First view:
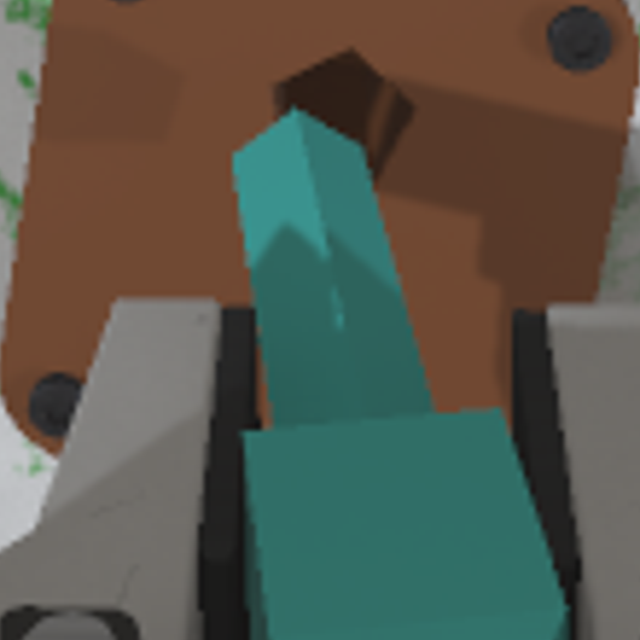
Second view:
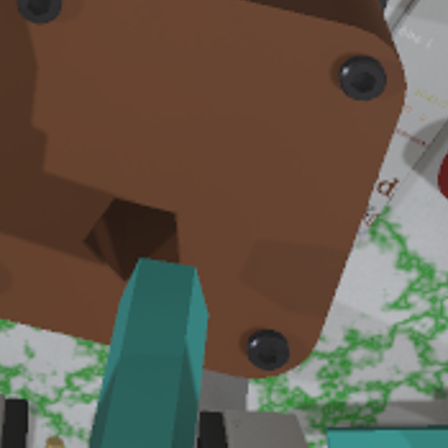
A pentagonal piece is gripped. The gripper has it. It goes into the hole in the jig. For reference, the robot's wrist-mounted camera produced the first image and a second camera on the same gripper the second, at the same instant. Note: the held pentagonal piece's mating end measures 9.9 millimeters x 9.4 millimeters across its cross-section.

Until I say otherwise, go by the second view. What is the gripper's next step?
Swing the pentagonal piece's tail end 6 degrees to the right and 3 degrees further from the camera, pivoting on its tip. Turn it 10 degrees clockwise, as seen from its tail end. Move the pentagonal piece 3.4 mm to the left and 0.6 mm nearer to the camera. Then guide it straight in.
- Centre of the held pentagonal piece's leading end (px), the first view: [297, 170]
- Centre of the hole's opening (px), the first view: [339, 120]
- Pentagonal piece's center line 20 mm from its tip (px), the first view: [334, 345]
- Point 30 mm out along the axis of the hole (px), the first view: [353, 354]
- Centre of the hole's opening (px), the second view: [135, 241]
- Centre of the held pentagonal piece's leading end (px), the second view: [165, 294]
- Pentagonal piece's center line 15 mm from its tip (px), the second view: [149, 388]
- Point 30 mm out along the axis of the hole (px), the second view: [130, 442]
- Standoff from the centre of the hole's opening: 8.4 mm
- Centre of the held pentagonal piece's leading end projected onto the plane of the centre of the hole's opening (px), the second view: [164, 246]
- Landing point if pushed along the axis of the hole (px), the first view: [296, 116]
